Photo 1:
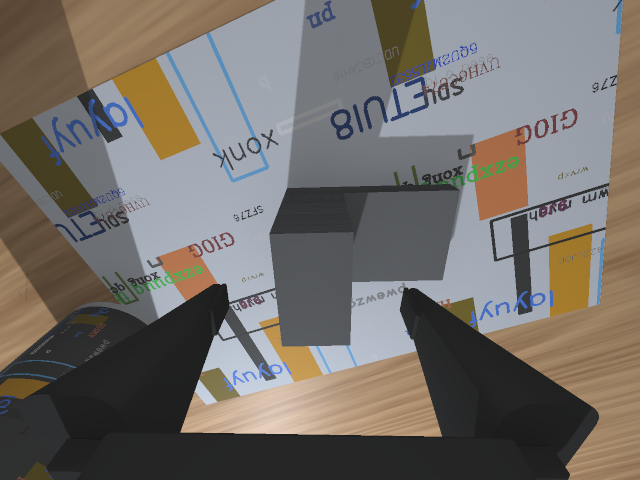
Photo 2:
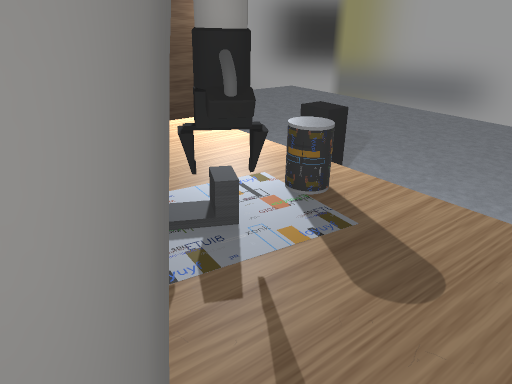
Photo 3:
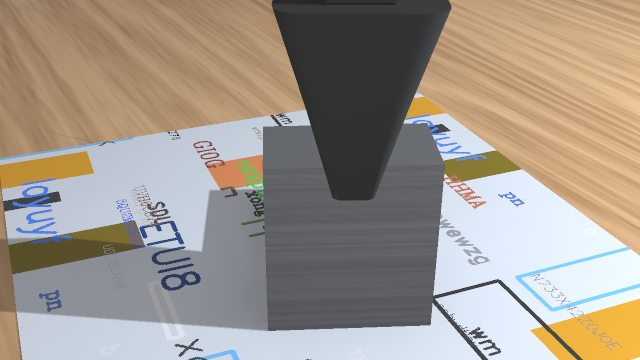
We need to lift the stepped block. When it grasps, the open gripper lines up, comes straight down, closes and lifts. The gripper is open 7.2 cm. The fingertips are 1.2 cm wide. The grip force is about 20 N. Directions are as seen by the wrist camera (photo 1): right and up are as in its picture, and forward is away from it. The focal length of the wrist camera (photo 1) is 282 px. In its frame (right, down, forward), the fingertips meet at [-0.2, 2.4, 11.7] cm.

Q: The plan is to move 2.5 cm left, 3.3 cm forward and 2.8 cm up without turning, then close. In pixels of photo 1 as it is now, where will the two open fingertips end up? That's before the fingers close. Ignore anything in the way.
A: [200, 230] and [336, 233]

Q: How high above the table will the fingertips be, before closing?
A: 2.5 cm

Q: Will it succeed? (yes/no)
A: no

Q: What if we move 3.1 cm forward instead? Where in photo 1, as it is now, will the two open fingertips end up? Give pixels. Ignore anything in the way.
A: [247, 283] and [384, 286]

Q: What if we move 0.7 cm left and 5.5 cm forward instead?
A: [245, 277] and [363, 280]

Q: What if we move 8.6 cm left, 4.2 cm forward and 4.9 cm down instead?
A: [99, 367] and [228, 369]
